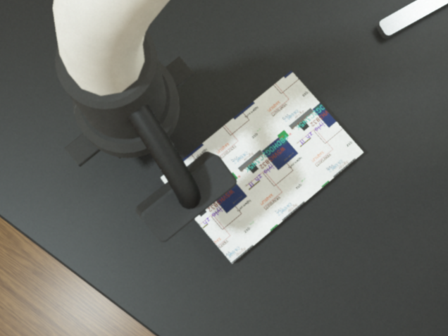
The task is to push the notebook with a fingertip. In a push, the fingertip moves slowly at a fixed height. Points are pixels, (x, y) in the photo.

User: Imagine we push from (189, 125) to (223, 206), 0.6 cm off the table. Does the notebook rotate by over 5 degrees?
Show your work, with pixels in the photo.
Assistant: In the photo, it goes mostly down.
The center of mass is at (261, 166).
The push's line passes left of the center of mass.
Pushing down, left of the center of mass, turns it counterclockwise.
Answer: Yes
